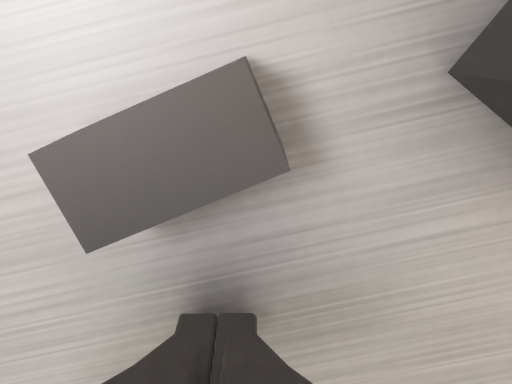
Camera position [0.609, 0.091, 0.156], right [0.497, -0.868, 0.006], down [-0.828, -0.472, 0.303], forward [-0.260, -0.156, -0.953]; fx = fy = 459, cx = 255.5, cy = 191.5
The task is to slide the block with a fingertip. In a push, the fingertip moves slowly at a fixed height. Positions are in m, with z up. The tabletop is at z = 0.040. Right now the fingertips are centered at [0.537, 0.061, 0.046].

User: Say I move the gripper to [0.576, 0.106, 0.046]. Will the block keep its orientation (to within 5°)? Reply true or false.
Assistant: false

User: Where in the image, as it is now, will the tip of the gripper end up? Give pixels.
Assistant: [133, 137]

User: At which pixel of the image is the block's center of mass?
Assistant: [170, 148]

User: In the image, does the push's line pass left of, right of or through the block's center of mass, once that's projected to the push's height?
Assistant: Left of it
